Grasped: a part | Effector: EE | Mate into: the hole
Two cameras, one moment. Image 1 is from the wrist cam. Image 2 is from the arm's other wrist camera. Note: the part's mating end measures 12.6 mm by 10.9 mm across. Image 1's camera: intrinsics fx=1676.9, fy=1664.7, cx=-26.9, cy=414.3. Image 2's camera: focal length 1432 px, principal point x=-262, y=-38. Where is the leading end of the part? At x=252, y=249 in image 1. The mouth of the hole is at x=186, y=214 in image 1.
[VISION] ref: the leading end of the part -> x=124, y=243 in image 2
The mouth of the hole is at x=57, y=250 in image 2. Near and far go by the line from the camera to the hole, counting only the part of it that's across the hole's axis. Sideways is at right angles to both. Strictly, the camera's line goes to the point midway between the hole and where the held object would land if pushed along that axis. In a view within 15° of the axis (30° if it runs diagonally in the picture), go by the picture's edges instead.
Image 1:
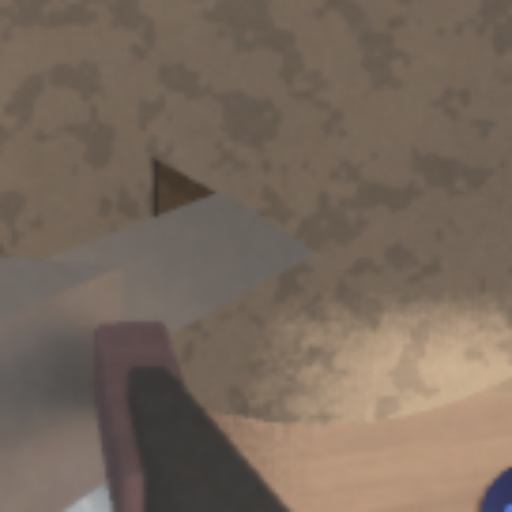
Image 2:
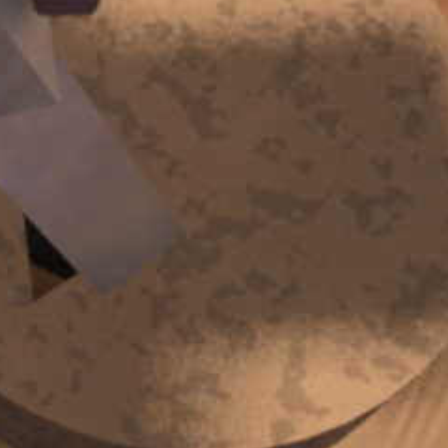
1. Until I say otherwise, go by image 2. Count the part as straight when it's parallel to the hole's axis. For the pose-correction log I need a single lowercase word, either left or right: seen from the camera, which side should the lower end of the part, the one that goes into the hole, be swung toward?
left
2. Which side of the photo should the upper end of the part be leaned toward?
The right.
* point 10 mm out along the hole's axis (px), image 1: x=186, y=233
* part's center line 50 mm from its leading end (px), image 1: x=58, y=344
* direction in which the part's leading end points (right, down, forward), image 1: [0.47, -0.25, 0.85]
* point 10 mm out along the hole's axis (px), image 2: x=63, y=224
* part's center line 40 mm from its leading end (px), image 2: x=17, y=111
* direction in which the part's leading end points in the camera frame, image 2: [0.47, 0.48, 0.74]
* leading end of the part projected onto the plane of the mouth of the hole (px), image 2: x=118, y=264
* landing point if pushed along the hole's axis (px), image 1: x=250, y=232
